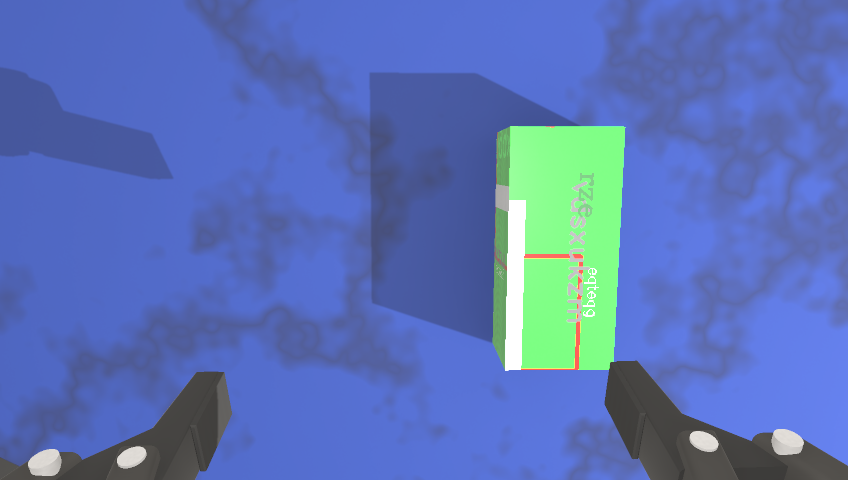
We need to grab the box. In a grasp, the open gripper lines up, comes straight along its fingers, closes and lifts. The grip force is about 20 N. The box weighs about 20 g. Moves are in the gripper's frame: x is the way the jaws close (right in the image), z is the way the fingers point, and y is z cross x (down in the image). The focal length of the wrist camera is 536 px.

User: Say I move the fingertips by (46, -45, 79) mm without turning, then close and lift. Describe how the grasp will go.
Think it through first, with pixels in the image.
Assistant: Open fingertips: (421, 126) and (678, 122)
Their height above the table: 14 mm
Way in: clear.
The fingers overlap it by 16 mm from their tips.
Width at the pads: 35 mm
Once gripped, the pads press on it head-on.
Weight: about 20 g
Center of mass: (552, 245)
The pads can hold that.
Answer: It's held firmly, and lifts cleanly.

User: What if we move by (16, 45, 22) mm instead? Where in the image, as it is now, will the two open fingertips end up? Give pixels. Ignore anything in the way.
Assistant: (329, 465) and (617, 457)

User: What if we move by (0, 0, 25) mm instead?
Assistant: (257, 333) and (575, 325)
